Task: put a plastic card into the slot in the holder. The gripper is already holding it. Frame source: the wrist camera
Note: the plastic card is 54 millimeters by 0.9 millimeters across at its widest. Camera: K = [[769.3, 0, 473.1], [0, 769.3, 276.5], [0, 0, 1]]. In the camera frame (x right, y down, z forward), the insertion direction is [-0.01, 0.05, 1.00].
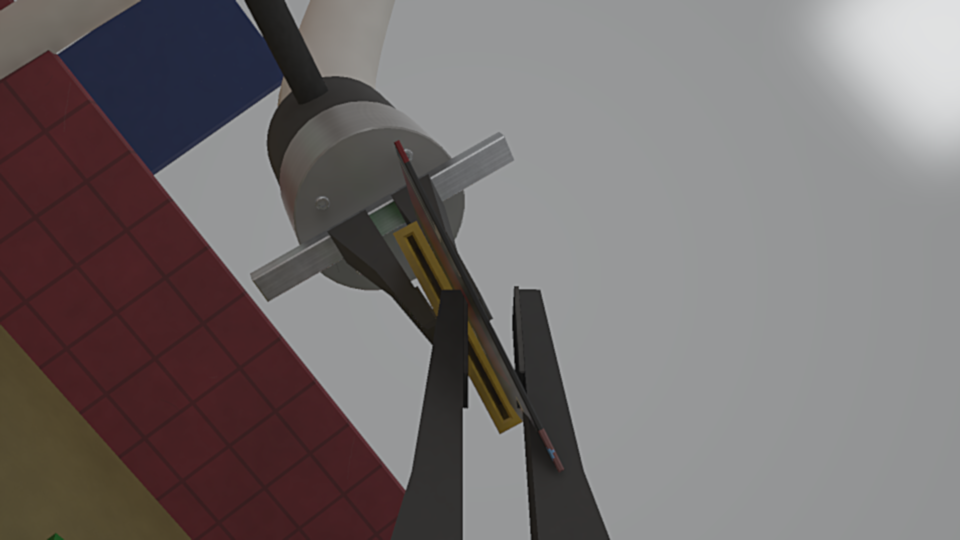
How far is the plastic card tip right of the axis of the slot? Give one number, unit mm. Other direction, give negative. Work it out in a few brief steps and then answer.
Tip at [463, 308], slot at [457, 327]
Gap along the axis ≈ 5.5 mm
Pushed straight in, it lands at [463, 308]
Its miss has a component of 6.2 px right
Scale that way ≈ 3.78 px/mm
Offset = 6.2 / 3.78 = 1.6 mm
=> 1.6
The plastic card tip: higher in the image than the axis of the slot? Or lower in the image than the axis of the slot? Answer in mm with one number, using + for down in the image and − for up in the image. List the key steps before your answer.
Tip at [463, 308], slot at [457, 327]
Gap along the axis ≈ 5.5 mm
Pushed straight in, it lands at [463, 308]
Its miss has a component of 18.6 px up in the image
Scale that way ≈ 3.78 px/mm
Offset = 18.6 / 3.78 = 4.9 mm
=> -4.9
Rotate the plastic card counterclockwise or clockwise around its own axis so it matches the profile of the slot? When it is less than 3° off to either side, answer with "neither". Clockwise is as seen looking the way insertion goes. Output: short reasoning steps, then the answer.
Across its tip, its midline runs from [419, 219] to [508, 397]
Matched to the slot, that would run from [417, 220] to [510, 396]
So it's rolled about 1° clockwise
=> neither
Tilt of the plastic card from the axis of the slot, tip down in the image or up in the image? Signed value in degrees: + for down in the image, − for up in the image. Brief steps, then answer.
Tip at [463, 308]
50 mm back along its center line: [470, 306]
If it were straight, that would be at [463, 305]
The difference has a component of 1.5 px down in the image
At about 5.19 px/mm, that's 1.5 / 5.19 = 0.3 mm
Its back end leans asin(0.3 / 50) = 0° that way
=> 0
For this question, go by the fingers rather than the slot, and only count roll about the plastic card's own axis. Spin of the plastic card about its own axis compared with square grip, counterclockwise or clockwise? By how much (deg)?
counterclockwise, 26°
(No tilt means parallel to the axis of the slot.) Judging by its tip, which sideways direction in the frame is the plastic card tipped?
Left
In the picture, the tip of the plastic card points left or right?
left
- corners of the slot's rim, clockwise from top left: [406, 239], [413, 235], [509, 416], [502, 419]
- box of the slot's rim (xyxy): [406, 235, 509, 419]
